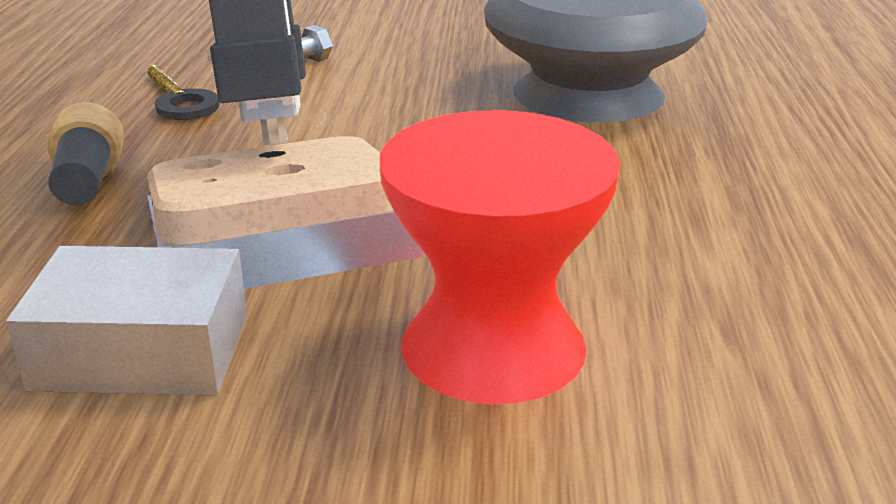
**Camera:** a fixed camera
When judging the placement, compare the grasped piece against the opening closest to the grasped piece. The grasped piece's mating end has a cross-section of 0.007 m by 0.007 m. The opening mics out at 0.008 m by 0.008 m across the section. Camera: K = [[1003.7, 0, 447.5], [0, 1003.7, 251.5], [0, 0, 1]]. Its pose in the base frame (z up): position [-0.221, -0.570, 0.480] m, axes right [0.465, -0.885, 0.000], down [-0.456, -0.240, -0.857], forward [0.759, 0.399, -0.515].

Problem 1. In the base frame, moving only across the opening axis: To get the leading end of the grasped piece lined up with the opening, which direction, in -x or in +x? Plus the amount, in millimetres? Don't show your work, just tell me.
0 mm
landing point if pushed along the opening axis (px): (277, 154)
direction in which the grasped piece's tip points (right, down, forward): [0.09, 0.94, 0.32]
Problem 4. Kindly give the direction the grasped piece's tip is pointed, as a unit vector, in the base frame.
[-0.15, -0.18, -0.97]
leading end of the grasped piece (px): (276, 142)
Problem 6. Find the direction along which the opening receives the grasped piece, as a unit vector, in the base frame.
[-0.14, -0.15, -0.98]
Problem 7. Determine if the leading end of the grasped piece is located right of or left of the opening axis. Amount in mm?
right, 2 mm
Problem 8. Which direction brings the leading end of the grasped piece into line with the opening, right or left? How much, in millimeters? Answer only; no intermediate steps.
left, 2 mm
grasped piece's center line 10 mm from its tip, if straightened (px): (271, 109)
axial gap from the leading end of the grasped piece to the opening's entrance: 4 mm
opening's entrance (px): (272, 154)
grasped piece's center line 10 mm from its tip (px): (271, 109)
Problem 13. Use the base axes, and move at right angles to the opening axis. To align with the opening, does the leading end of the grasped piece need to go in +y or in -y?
+y
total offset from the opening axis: 2 mm
